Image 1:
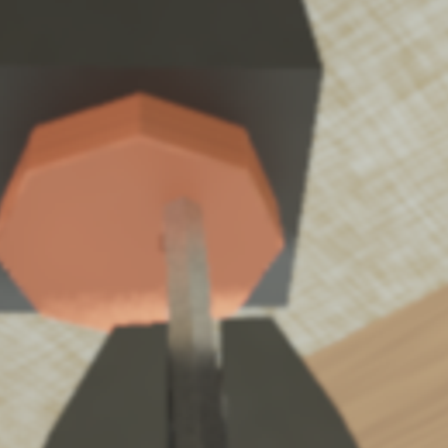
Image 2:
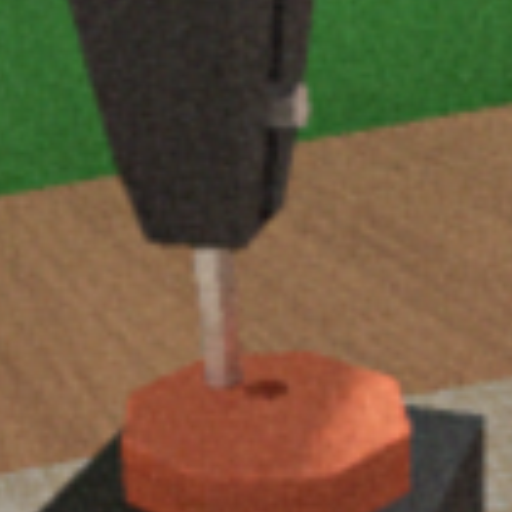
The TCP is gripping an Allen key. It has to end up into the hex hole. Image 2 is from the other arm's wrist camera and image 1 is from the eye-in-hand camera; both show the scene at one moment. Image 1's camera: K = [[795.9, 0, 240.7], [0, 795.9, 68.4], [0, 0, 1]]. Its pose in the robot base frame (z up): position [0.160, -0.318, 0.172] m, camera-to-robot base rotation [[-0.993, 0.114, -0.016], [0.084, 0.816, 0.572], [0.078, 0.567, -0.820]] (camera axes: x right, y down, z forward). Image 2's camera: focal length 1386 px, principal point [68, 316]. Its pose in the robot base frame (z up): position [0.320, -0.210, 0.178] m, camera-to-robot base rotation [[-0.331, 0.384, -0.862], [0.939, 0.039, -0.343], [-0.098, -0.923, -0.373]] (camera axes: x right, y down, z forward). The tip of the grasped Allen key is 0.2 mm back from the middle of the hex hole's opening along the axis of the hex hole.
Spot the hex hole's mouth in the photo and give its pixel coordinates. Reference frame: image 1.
[181, 242]
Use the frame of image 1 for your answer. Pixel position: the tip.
[182, 210]
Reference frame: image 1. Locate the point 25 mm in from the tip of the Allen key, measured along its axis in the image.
[195, 398]
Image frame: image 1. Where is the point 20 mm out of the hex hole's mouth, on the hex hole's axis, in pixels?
[185, 389]
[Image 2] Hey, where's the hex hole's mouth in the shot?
[266, 388]
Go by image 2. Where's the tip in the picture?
[224, 382]
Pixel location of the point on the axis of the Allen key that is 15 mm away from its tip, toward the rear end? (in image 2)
[215, 268]
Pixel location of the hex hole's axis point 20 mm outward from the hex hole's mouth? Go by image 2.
[258, 235]
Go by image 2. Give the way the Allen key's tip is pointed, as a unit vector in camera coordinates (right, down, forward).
[0.11, 0.94, 0.33]
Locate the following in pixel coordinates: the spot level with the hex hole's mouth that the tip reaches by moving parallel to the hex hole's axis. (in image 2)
[224, 383]
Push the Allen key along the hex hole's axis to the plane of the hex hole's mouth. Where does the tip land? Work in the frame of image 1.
[182, 209]
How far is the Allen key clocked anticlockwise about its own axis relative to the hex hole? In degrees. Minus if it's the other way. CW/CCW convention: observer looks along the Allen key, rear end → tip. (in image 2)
0
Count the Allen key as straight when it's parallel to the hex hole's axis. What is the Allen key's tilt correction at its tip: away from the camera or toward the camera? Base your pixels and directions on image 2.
The tip needs 2° away from the camera.
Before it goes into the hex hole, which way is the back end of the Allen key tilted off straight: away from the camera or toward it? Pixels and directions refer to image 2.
The back end is tilted 2° away from the camera.
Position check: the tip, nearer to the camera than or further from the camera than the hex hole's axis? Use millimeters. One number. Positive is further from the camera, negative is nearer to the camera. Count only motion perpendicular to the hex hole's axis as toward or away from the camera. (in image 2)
2.1
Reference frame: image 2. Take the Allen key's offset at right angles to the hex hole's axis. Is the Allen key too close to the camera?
No.
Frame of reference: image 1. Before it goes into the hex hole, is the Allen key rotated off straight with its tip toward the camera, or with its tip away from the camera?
It's rotated with its tip away from the camera.
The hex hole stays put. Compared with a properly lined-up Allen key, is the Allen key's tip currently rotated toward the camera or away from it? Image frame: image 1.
The tip is rotated 2° away from the camera.
